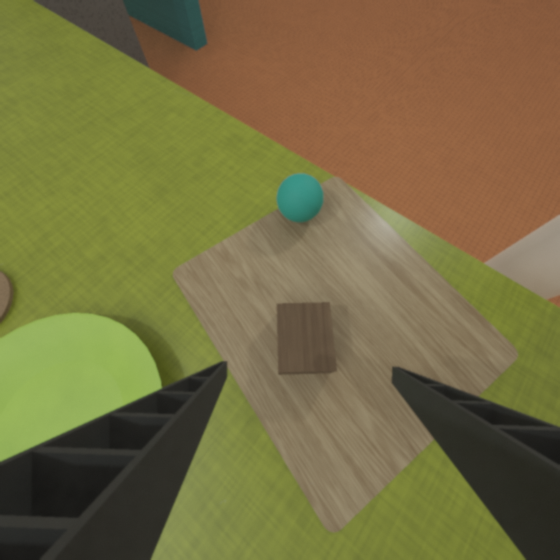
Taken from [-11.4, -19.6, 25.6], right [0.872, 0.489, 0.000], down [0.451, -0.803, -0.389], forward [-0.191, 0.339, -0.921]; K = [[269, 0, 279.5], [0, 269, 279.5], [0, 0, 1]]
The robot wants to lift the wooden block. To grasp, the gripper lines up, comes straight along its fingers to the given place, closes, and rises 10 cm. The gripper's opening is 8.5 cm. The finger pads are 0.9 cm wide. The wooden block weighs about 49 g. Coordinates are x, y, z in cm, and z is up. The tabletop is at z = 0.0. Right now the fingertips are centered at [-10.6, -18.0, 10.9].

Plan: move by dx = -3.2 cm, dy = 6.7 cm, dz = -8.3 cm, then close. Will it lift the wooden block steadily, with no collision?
No
